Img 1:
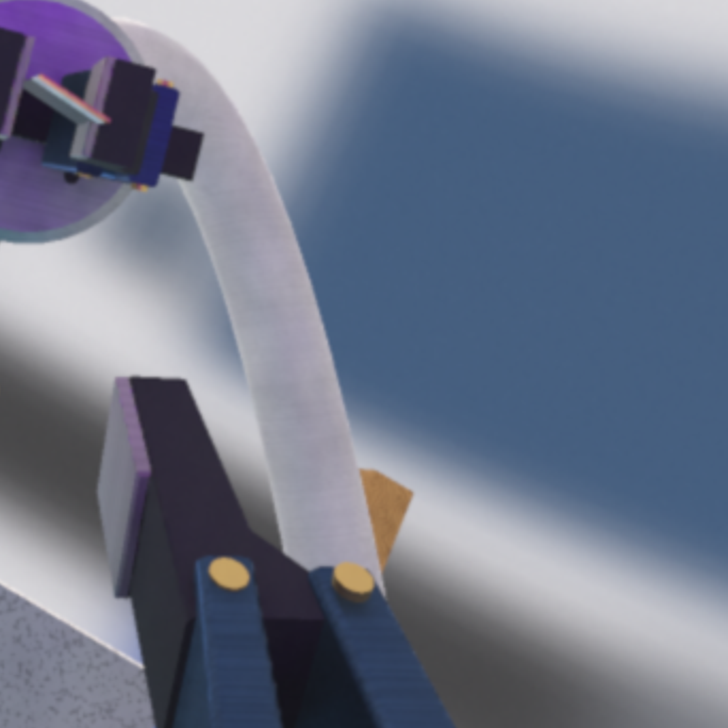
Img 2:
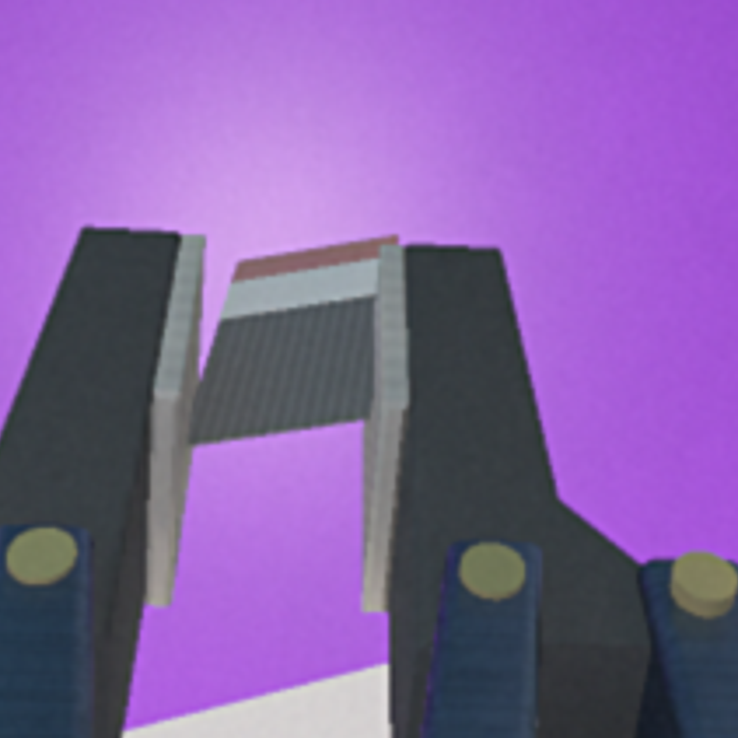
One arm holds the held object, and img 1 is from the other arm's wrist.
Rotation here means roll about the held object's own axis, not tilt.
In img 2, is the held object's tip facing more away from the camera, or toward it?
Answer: away
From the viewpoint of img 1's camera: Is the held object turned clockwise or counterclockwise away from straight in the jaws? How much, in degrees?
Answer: 18° clockwise
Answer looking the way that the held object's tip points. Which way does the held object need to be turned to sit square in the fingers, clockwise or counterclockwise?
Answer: clockwise
